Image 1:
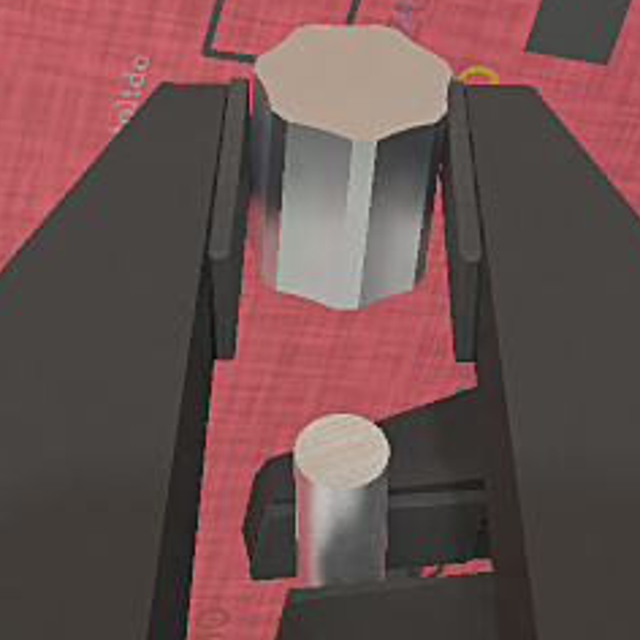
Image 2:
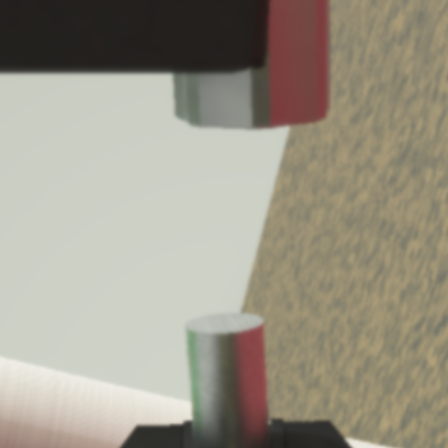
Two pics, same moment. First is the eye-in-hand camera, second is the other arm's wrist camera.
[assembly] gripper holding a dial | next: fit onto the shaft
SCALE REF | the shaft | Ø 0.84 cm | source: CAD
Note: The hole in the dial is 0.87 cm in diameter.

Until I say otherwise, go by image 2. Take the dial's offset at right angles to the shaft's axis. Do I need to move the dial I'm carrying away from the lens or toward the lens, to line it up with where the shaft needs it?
I need to move it away from the lens.

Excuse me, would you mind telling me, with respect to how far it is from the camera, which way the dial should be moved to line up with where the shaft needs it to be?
Farther from the camera

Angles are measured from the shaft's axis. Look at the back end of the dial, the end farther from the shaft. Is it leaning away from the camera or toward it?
Toward it

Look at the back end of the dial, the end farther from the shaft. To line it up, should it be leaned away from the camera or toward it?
Away

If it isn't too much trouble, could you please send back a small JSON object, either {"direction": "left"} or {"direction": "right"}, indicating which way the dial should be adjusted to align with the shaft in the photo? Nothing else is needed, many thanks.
{"direction": "left"}

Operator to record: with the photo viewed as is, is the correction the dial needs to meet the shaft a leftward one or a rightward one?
Leftward
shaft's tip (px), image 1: [341, 450]
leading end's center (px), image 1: [338, 246]
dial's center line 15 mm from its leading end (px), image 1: [352, 99]
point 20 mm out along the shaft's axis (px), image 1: [342, 290]
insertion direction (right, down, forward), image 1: [-0.01, 0.78, 0.62]
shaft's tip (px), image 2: [224, 322]
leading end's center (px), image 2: [253, 116]
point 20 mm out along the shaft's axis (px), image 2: [211, 126]
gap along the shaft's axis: 20.7 mm
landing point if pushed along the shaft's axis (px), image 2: [264, 322]
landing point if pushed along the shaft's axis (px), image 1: [337, 413]
